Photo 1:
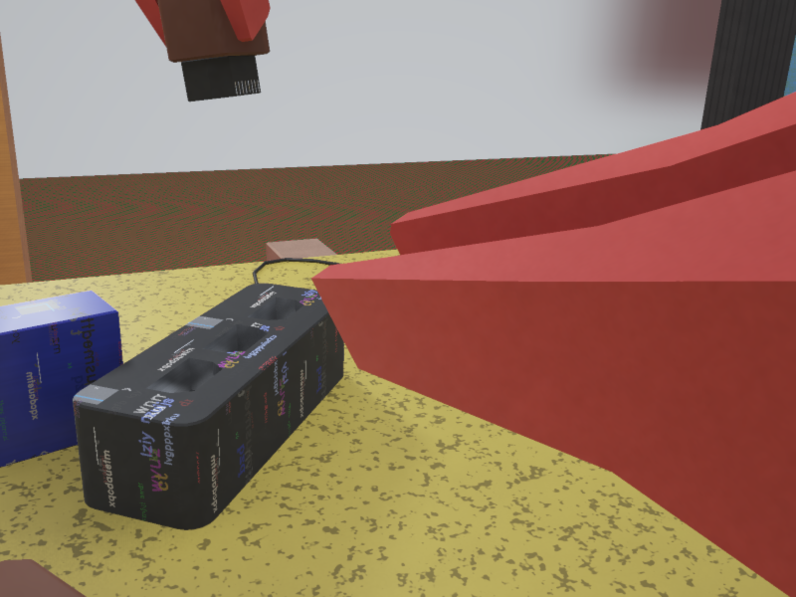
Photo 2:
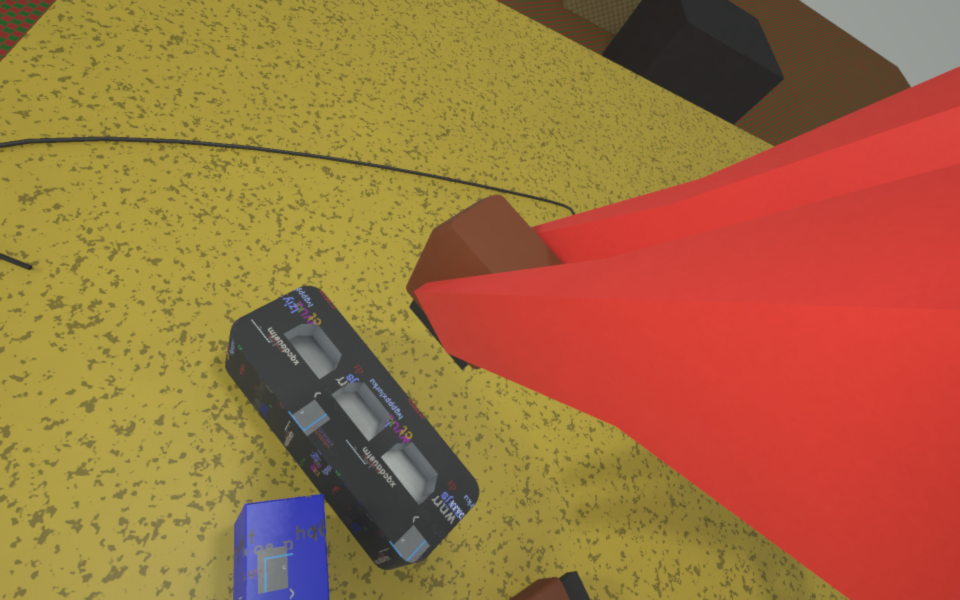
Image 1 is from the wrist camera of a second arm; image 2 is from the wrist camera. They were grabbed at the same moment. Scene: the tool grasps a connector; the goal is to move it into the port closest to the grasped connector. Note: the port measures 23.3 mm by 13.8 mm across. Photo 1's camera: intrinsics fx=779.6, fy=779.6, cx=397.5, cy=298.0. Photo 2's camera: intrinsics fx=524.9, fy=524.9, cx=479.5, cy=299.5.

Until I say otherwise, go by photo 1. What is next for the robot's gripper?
Swing the connector's back end 8 deg right and 5 deg to the near side, pivoting on its tip. Shift the connector 4.5 mm to the far side. Then guide it straight in.
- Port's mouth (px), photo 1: (238, 339)
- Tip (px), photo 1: (228, 97)
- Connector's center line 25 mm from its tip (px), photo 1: (213, 7)
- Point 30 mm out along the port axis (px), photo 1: (235, 253)
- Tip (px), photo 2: (452, 325)
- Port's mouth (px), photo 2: (363, 407)
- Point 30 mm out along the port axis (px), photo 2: (386, 380)
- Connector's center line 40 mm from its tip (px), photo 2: (503, 258)
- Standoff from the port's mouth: 79.6 mm
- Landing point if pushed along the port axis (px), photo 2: (373, 412)
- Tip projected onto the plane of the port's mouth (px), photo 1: (237, 344)
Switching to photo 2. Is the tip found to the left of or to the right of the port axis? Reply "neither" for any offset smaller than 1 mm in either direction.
Right
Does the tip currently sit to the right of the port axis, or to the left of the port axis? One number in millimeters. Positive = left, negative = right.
-4.2
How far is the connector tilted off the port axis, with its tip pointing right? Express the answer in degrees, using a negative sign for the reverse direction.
7
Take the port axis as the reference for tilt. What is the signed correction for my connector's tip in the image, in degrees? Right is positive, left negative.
-7°
